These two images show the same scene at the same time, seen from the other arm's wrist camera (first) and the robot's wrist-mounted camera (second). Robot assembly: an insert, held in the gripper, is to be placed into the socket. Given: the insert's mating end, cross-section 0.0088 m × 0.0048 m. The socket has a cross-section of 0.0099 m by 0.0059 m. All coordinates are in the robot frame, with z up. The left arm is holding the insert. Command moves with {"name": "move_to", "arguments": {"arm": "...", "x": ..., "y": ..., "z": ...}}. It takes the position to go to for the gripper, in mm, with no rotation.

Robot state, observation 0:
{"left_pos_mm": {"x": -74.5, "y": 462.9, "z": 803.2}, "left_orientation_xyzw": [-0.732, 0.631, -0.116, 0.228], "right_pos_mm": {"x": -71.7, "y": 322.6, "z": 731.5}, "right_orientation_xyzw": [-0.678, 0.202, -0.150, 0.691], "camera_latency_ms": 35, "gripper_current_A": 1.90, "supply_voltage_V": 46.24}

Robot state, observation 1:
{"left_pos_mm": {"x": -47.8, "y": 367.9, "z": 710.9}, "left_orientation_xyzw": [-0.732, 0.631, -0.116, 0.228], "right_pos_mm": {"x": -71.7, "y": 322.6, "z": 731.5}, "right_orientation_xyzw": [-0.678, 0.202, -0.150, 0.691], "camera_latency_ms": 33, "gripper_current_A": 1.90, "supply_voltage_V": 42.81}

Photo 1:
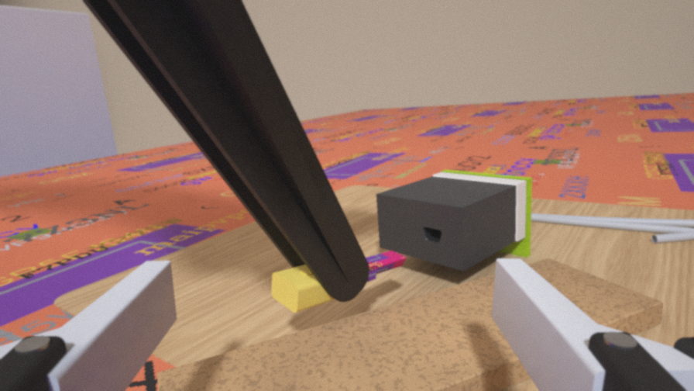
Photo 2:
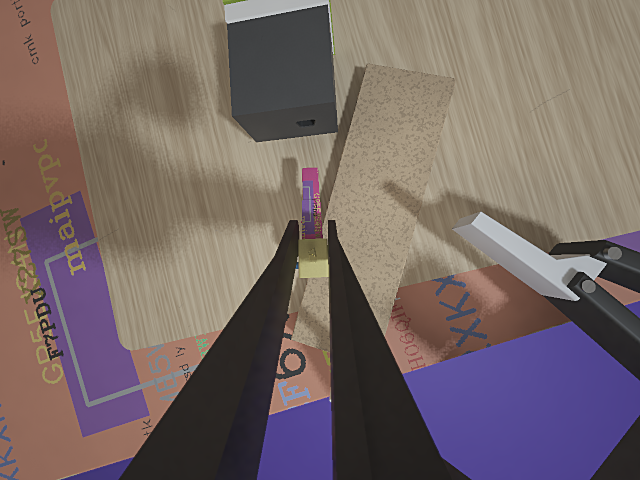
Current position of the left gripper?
{"x": -47.8, "y": 367.9, "z": 710.9}
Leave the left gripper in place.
{"name": "move_to", "arguments": {"arm": "left", "x": -47.8, "y": 367.9, "z": 710.9}}
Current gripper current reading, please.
1.90 A
